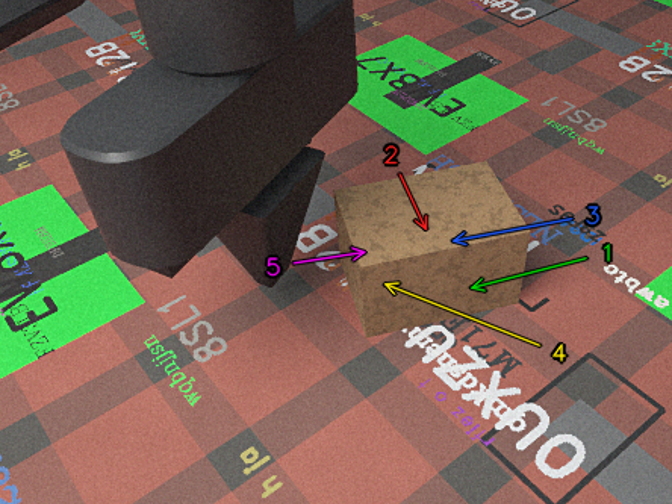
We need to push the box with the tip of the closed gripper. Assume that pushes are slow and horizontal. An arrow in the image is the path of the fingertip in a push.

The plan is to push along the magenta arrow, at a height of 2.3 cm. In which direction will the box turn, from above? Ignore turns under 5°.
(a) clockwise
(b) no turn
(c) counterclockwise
b
